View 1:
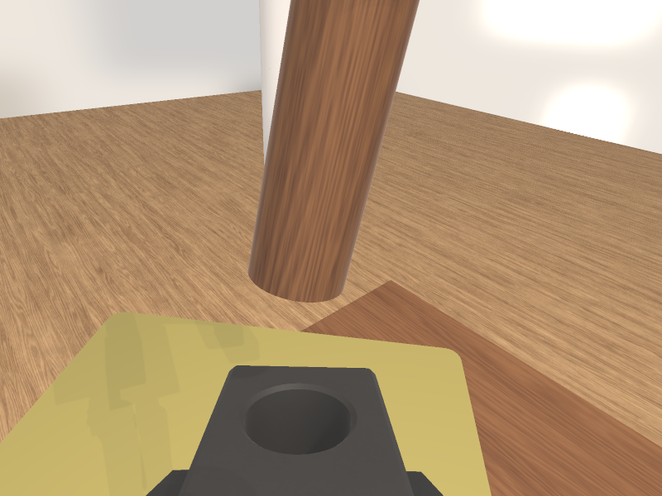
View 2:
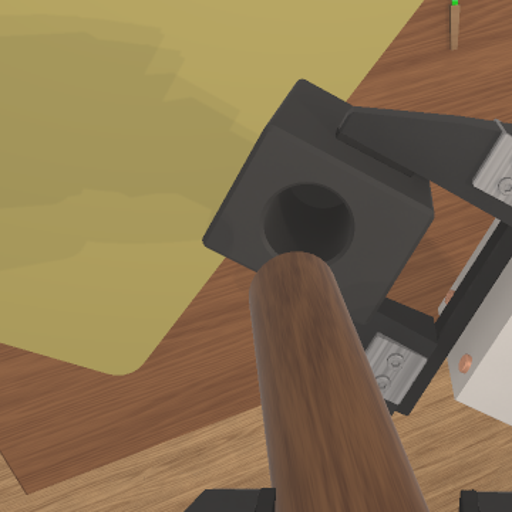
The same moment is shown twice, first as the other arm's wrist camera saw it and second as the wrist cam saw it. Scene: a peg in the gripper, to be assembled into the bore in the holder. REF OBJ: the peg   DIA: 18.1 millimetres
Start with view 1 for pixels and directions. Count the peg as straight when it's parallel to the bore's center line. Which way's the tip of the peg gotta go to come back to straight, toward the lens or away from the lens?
Toward
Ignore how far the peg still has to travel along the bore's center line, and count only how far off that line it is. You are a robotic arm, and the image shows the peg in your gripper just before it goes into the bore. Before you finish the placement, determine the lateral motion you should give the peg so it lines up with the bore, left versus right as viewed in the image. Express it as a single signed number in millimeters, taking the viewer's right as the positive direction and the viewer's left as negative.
+1 mm
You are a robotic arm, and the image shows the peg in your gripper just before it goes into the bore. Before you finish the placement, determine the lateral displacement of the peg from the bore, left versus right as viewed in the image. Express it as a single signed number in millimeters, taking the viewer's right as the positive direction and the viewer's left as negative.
-1 mm
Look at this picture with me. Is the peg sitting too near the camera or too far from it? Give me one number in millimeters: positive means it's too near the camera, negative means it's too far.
+1 mm
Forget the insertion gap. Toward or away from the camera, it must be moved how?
Away from the camera
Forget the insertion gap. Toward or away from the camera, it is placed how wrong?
Too much toward the camera
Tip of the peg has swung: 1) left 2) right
1
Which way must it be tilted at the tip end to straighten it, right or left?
right
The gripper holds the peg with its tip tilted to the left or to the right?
The tip is tilted to the left.
